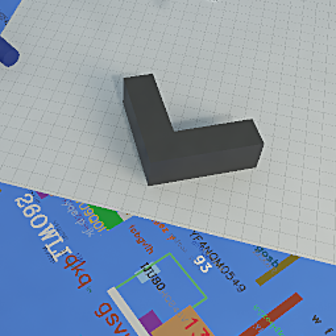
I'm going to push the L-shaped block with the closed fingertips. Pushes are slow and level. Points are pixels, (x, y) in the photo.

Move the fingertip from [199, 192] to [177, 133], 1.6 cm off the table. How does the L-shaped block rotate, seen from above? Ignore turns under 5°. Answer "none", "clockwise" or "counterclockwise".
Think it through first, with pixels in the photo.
In the photo, it goes mostly up.
The center of mass is at [177, 136].
The push's line passes through the center of mass.
Pushing up, through the center of mass, slides it with almost no turn.
Answer: none
